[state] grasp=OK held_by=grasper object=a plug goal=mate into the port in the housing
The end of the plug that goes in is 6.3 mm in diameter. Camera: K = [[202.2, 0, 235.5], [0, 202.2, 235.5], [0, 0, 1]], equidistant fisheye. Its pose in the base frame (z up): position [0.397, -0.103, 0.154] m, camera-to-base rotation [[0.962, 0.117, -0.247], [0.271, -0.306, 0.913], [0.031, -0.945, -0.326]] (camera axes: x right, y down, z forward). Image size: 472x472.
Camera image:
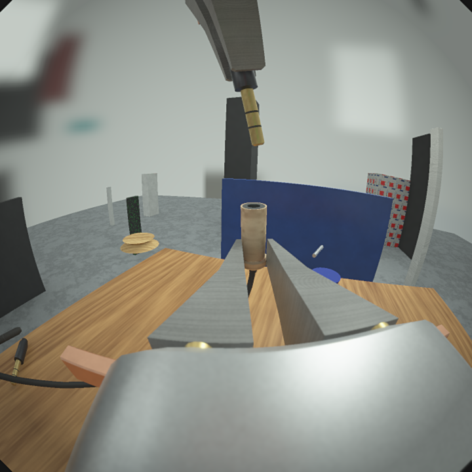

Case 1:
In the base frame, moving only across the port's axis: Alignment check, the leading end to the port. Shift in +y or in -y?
+y
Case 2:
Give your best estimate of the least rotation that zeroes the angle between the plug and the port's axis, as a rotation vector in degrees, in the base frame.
[-2, 10, 1]
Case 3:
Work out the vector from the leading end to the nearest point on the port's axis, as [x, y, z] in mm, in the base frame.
[-3.2, 2.9, 0.2]
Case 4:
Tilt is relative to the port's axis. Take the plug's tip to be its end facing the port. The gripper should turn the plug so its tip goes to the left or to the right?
So the tip goes to the left.
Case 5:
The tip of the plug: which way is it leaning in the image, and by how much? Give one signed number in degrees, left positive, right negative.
-10°
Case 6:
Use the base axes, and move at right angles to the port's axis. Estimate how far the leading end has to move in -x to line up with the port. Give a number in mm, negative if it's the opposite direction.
3
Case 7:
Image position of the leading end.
(258, 145)
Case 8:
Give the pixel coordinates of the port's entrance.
(253, 205)
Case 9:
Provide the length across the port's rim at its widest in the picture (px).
13 px
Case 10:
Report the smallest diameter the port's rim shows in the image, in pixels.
4 px
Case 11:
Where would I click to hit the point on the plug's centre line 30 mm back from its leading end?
(246, 88)
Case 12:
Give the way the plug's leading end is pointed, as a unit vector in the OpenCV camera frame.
[0.20, 0.89, 0.41]
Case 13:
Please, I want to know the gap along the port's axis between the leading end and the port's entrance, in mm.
32 mm
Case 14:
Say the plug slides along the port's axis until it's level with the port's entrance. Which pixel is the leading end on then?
(258, 207)
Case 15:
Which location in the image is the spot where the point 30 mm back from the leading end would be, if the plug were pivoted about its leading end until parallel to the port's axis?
(257, 87)
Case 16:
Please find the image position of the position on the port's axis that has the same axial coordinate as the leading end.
(253, 145)
